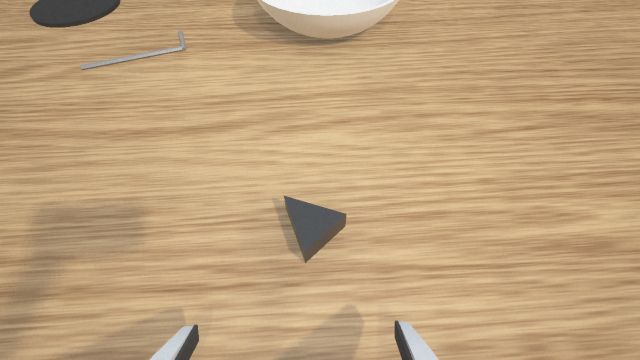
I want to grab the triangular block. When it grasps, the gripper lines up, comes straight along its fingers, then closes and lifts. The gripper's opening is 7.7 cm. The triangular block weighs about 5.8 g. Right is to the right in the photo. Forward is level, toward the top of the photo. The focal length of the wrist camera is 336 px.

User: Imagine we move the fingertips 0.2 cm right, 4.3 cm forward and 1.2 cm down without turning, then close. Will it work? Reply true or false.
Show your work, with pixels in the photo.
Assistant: Open fingertips: [228, 247] and [382, 244]
Their height above the table: 1.0 cm
Way in: clear.
The fingers overlap it by 0.5 cm from their tips.
They meet a corner or a slope.
That's too steep for friction to hold.
Answer: false

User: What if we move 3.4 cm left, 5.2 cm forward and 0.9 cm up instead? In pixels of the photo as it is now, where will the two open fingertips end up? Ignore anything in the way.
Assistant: [146, 208] and [310, 205]
